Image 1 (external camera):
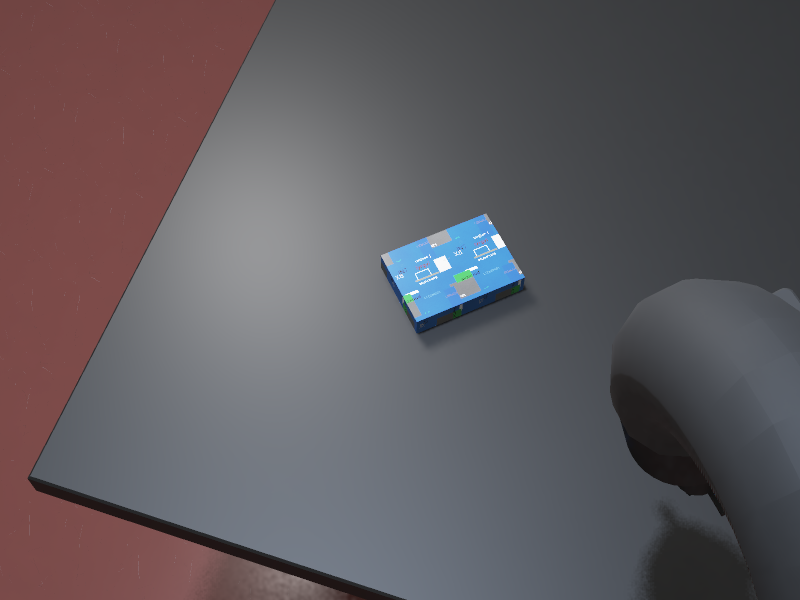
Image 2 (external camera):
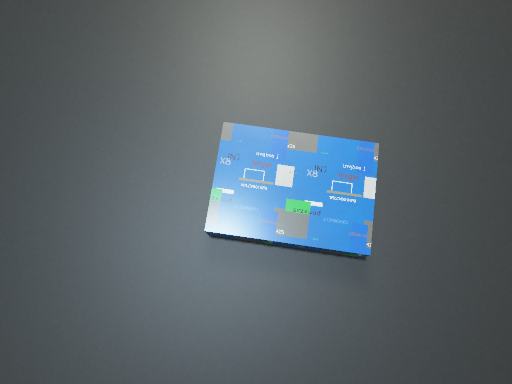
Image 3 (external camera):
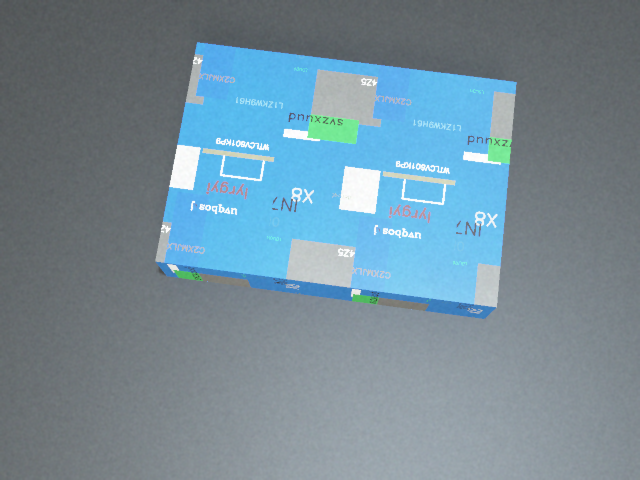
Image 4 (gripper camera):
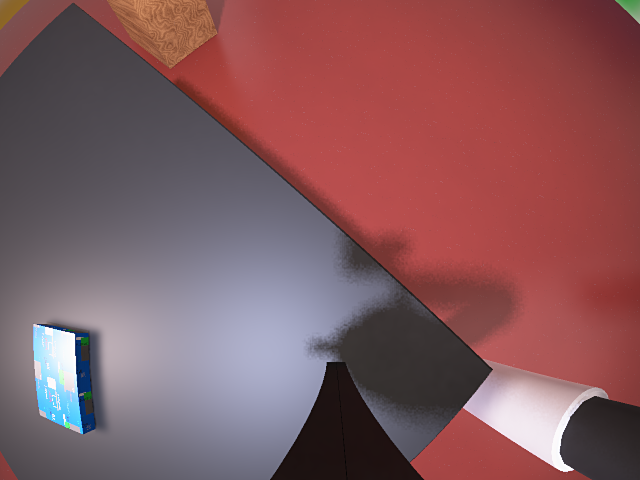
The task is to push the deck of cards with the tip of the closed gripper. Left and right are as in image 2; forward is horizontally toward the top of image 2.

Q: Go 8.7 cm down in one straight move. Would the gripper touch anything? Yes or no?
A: Yes
